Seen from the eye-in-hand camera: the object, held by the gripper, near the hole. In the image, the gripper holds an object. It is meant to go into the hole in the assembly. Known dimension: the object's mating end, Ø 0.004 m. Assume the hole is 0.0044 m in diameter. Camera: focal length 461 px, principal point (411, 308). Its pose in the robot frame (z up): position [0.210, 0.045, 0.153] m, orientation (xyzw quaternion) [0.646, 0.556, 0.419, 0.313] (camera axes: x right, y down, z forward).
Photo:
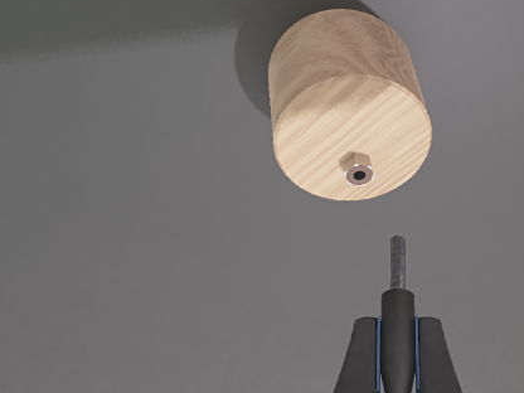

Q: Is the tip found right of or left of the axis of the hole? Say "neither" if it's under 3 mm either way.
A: Right
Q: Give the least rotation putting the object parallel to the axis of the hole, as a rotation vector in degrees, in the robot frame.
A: [-10, 0, 0]
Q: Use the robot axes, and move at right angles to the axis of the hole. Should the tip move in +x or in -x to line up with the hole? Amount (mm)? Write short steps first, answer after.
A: Move right ≈ -7.5 mm, along [-0.04, 1.00, 0.00]
Move away from the camera ≈ 16.3 mm, along [1.00, 0.04, 0.00]
x: -7.5 × -0.04 + 16.3 × 1.0 = 16.6 mm
Answer: +x, 16.6 mm
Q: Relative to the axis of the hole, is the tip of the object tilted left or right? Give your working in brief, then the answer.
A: Tip at (397, 238)
30 mm back along its center line: (397, 340)
If it were straight, that would be at (420, 338)
The difference has a component of 22.3 px left
At about 4.17 px/mm, that's 22.3 / 4.17 = 5.3 mm
Its rear end leans asin(5.3 / 30) = 10° that way, so its tip points right
Answer: Right
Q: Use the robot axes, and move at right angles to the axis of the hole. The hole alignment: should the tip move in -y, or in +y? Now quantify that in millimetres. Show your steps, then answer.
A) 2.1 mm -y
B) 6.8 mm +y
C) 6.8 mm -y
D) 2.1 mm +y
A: Move right ≈ -7.5 mm, along [-0.04, 1.00, 0.00]
Move away from the camera ≈ 16.3 mm, along [1.00, 0.04, 0.00]
y: -7.5 × 1.0 + 16.3 × 0.04 = -6.8 mm
Answer: C
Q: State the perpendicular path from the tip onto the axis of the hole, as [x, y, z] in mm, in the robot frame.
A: [16.5, -6.9, 0.0]
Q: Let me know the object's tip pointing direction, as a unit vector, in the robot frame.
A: [0.01, 0.18, -0.98]
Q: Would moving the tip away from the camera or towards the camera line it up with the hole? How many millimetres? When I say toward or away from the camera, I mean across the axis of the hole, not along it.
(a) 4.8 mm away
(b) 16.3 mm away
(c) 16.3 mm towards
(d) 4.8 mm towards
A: b
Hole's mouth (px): (359, 175)
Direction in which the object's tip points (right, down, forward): [-0.01, -0.89, 0.46]
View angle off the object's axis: 54 degrees
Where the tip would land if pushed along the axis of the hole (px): (374, 133)
